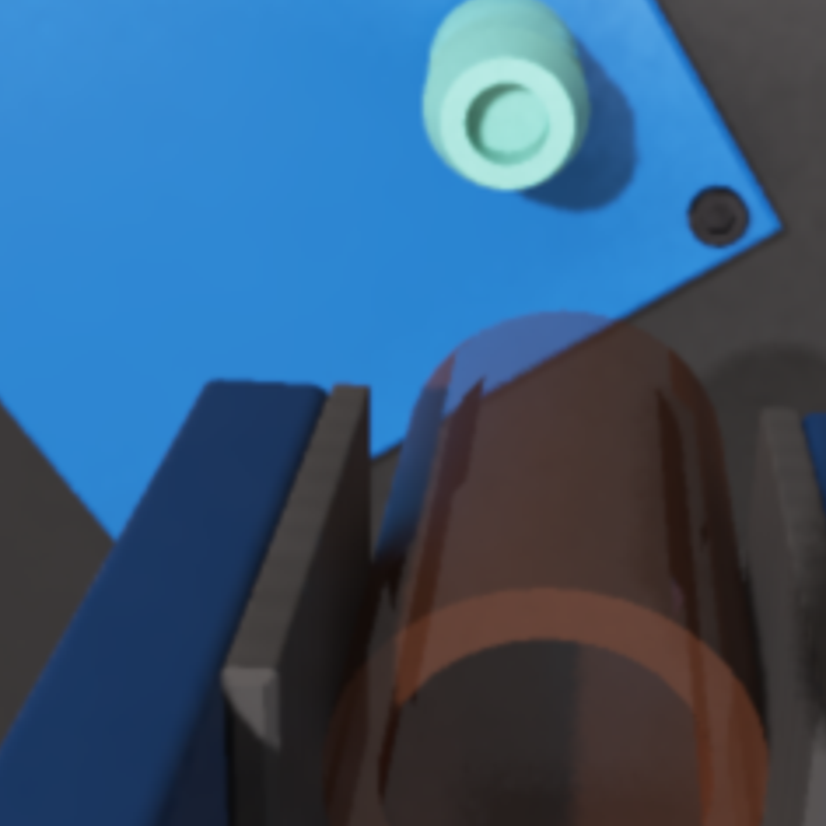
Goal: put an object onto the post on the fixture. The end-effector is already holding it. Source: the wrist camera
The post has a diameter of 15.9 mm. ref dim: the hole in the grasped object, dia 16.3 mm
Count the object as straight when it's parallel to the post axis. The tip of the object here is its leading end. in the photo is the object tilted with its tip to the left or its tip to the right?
right
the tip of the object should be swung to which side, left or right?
left
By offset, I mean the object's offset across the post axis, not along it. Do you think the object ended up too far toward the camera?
No
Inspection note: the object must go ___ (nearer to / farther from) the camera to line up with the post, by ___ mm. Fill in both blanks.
Nearer to, 10.4 mm
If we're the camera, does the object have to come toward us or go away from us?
toward us
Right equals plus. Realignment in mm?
-2.9 mm
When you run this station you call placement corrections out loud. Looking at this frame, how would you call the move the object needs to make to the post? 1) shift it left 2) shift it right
1
